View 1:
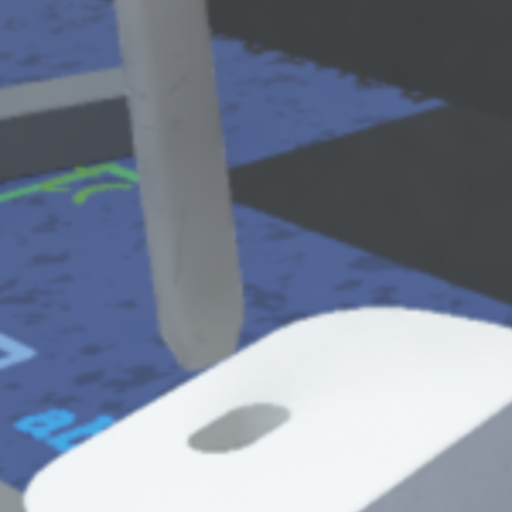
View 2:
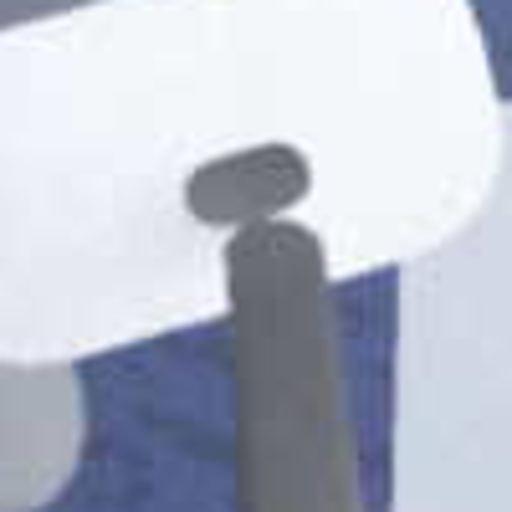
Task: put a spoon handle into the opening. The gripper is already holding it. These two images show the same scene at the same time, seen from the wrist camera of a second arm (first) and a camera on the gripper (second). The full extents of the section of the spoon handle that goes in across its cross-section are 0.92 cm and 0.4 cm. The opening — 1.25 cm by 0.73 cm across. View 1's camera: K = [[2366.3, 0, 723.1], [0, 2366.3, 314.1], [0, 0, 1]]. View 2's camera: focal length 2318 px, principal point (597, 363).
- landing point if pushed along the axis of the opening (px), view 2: (265, 202)
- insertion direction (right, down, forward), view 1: [0.02, 0.92, 0.38]
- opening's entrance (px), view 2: (248, 185)
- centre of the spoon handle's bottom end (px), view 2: (271, 229)
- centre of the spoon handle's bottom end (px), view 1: (208, 362)
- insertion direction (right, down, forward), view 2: [-0.21, -0.41, 0.89]
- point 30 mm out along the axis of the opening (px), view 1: (208, 141)
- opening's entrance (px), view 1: (239, 428)
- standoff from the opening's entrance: 7.2 mm
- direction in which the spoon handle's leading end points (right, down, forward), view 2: [-0.17, -0.50, 0.85]
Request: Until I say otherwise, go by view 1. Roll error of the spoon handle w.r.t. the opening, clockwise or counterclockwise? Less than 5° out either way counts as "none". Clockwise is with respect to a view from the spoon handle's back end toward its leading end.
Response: clockwise
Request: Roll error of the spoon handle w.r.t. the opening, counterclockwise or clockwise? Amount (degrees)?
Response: 15° clockwise
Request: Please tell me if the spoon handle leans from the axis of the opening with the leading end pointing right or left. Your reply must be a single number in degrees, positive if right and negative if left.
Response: +1
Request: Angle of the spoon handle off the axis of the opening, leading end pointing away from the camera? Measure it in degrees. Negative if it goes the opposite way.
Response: -6
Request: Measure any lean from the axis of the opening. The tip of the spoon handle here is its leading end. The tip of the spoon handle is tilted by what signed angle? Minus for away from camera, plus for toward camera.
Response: +6°
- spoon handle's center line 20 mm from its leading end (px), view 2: (283, 334)
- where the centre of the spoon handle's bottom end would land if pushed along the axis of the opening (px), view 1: (215, 428)
